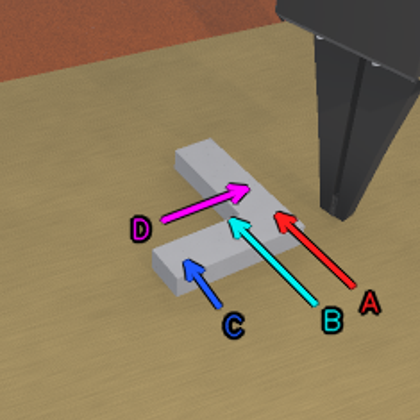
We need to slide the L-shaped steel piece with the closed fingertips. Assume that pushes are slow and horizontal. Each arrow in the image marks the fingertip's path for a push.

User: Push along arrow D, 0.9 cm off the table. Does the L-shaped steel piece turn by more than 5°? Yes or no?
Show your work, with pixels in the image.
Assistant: The push goes from [163, 220] to [245, 188].
In the image, it goes mostly right.
The center of mass is at [226, 216].
The push's line passes above the center of mass.
Pushing right, above the center of mass, turns it clockwise.
Answer: Yes
